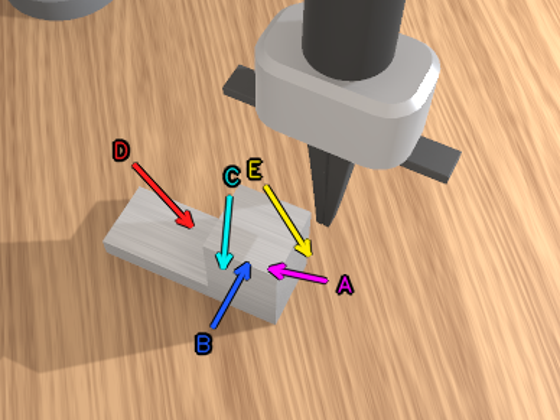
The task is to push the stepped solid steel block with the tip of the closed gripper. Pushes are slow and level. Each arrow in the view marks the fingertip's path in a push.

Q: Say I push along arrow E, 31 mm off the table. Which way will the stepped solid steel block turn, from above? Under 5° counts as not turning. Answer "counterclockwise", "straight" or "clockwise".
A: clockwise
